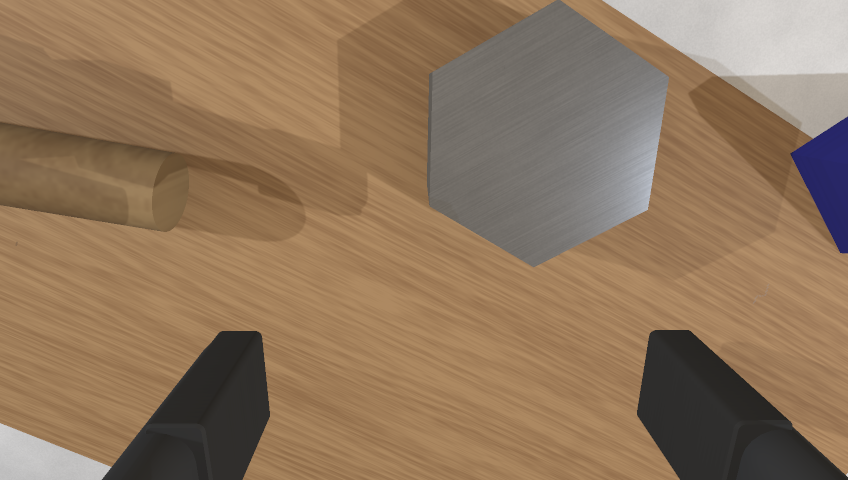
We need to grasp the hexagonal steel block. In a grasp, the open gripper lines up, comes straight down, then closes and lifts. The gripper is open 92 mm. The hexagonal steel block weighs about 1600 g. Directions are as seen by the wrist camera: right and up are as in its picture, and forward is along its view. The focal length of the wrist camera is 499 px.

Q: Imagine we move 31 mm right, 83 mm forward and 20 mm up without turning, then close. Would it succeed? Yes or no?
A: No

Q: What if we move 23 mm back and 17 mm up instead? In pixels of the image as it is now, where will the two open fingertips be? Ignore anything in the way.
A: [230, 323] and [691, 322]

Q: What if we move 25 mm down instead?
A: [266, 477] and [641, 474]

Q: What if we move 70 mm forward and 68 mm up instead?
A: [324, 148] and [562, 149]

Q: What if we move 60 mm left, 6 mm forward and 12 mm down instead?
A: [39, 416] and [398, 414]

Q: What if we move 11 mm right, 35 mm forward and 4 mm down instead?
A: [337, 357] and [629, 356]

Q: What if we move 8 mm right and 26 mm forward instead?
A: [320, 351] and [629, 350]

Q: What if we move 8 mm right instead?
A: [298, 375] and [673, 374]
